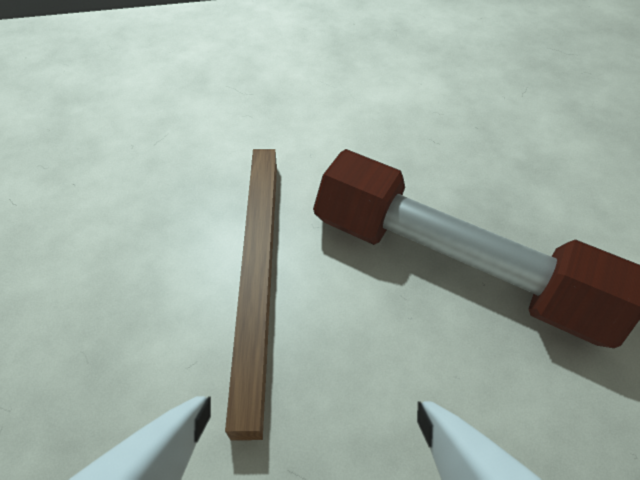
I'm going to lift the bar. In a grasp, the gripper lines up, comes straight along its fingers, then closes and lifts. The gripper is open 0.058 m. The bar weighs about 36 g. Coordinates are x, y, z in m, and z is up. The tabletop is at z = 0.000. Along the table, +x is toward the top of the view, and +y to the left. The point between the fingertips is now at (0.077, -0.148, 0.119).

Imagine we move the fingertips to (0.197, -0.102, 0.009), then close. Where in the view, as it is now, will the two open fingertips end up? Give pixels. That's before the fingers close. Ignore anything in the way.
(194, 262) and (286, 264)

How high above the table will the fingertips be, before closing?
0.009 m

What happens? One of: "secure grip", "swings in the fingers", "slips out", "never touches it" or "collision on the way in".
secure grip
